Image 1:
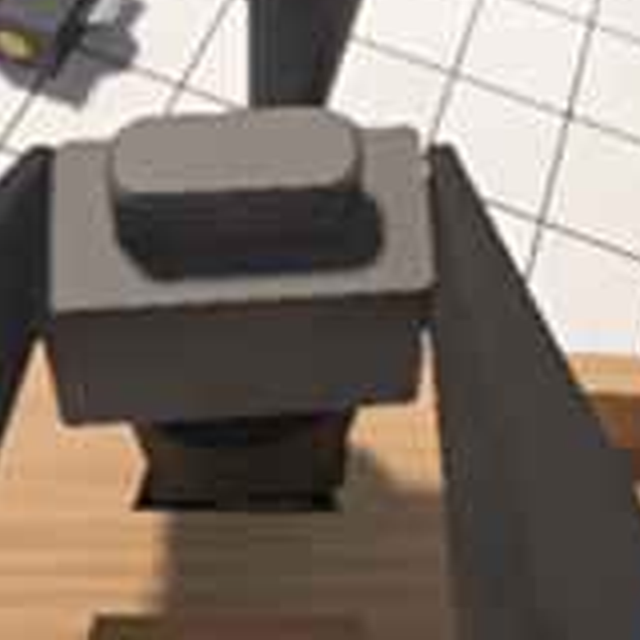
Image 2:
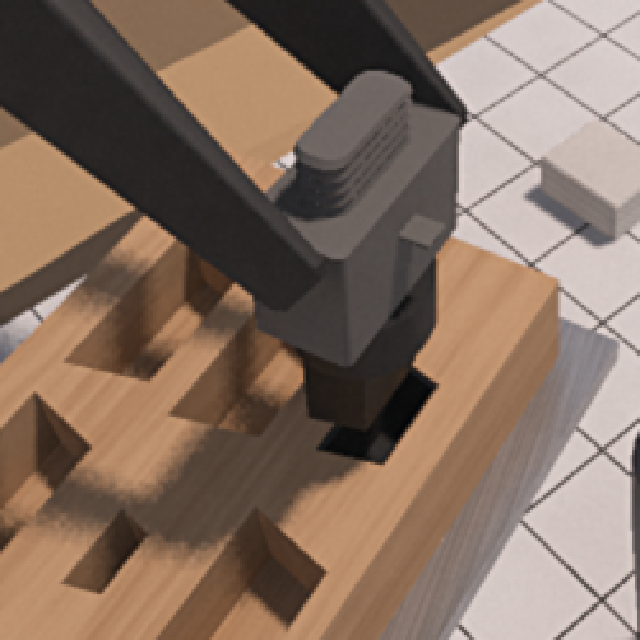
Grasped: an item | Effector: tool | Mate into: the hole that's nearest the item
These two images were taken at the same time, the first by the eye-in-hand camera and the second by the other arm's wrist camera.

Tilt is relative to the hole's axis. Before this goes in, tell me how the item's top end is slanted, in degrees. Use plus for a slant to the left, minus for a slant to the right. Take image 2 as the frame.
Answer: -5°

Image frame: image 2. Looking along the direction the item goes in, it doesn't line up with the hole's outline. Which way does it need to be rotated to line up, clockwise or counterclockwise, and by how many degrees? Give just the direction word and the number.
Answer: clockwise 3

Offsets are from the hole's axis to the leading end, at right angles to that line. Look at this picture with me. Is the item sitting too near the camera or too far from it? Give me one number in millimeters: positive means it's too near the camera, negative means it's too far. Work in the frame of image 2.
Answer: -0.8 mm

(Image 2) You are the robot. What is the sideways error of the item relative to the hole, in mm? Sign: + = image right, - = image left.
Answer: -2.2 mm

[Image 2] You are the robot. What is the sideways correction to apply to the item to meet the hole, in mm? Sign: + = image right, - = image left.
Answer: +2.2 mm

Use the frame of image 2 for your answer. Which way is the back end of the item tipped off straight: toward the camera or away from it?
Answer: The back end is tipped away from the camera.

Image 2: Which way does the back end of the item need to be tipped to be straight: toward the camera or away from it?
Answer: The back end needs to be tipped toward the camera.

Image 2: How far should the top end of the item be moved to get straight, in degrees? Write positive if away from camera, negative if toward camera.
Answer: -4°
